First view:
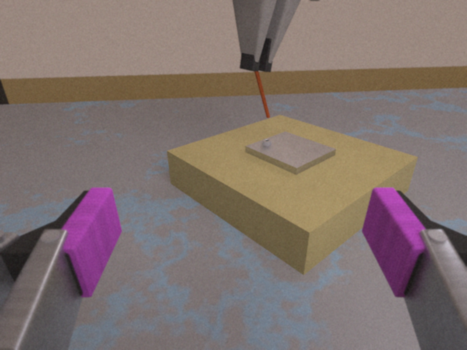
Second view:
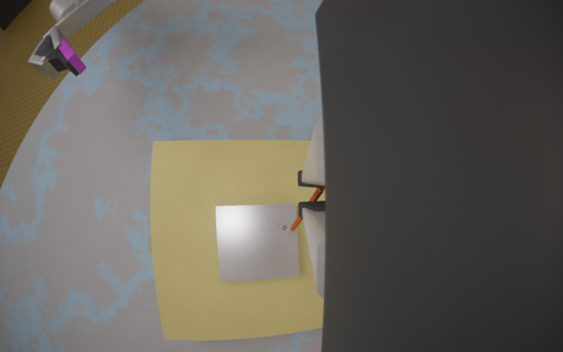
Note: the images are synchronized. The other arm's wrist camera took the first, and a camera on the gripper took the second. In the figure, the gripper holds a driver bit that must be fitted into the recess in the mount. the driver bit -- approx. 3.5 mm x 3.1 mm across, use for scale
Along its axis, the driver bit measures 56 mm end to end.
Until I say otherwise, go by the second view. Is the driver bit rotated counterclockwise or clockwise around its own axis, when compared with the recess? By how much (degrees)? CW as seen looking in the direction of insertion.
Unclear from this view: somewhere between 40.0° clockwise and 11.0° counterclockwise. I'd look again from closer, or from another side.
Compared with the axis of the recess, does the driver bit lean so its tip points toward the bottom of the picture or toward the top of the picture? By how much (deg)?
down, 21.1°
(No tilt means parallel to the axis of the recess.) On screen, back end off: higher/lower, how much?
Higher, 21.1°
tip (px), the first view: (268, 117)
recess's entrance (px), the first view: (267, 140)
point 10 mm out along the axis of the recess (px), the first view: (267, 130)
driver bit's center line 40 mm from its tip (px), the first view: (258, 77)
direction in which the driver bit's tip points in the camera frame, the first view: [0.28, 0.71, 0.65]
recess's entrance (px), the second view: (284, 227)
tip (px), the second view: (292, 229)
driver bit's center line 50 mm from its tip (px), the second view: (317, 194)
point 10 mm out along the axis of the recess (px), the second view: (287, 228)
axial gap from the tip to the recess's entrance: 23 mm
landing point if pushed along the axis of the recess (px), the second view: (284, 227)
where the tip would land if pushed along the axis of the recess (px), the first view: (267, 140)
